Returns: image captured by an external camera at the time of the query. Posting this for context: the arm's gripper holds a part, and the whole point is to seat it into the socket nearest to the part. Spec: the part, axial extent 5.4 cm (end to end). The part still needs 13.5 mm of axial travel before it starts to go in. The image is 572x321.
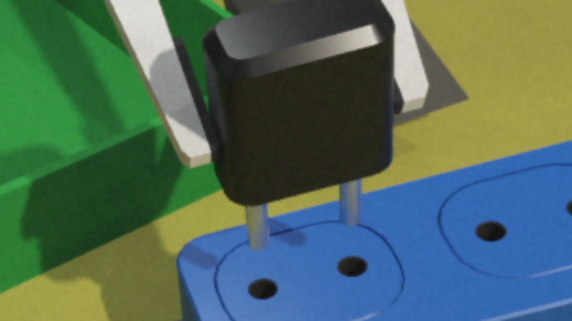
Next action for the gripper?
It's lined up and straight, so guide it straight in.

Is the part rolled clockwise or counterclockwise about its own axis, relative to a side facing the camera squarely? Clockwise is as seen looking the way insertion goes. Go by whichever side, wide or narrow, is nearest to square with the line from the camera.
counterclockwise

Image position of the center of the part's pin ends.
(304, 232)

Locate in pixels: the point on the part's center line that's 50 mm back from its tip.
(297, 39)

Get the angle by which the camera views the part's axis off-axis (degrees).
45 deg

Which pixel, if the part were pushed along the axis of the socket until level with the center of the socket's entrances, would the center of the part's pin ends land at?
(305, 277)
